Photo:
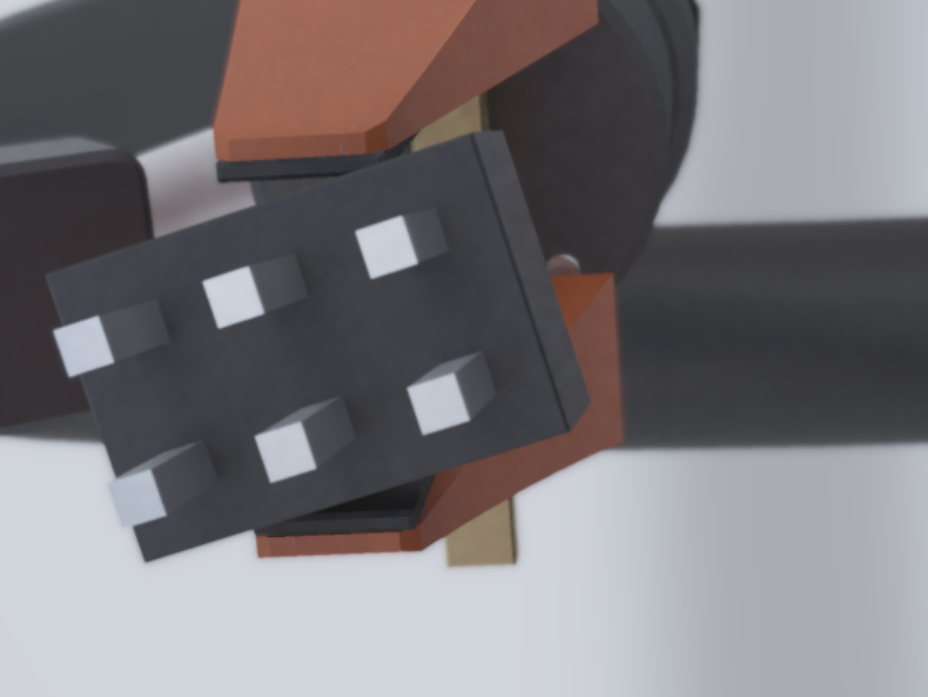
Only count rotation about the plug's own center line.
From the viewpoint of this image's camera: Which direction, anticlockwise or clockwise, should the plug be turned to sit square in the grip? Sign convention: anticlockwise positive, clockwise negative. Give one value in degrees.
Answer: -15
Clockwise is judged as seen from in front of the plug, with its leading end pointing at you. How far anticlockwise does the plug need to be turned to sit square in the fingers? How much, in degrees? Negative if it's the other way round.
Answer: -15
